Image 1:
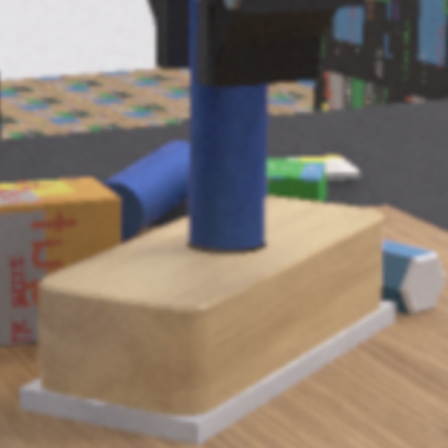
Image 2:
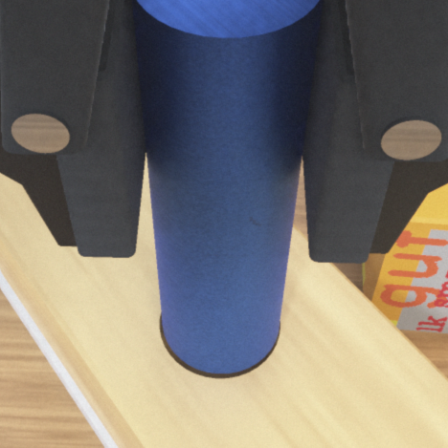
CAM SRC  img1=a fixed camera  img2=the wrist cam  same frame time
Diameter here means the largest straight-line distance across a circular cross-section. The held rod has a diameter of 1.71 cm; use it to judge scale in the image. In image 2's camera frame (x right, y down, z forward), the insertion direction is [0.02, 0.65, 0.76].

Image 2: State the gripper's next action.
It's lined up and straight, so push it straight in.
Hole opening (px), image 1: (226, 244)
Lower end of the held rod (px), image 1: (226, 239)
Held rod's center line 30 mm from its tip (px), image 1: (228, 106)
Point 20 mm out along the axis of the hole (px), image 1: (227, 156)
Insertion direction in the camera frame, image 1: [0.01, 0.96, 0.27]
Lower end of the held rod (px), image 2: (220, 319)
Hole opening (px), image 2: (219, 322)
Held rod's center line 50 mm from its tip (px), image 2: (225, 65)
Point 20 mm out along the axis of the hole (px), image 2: (220, 244)
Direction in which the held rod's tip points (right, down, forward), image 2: [0.01, 0.64, 0.76]
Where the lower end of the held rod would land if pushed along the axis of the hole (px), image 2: (220, 322)
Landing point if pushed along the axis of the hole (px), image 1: (226, 244)
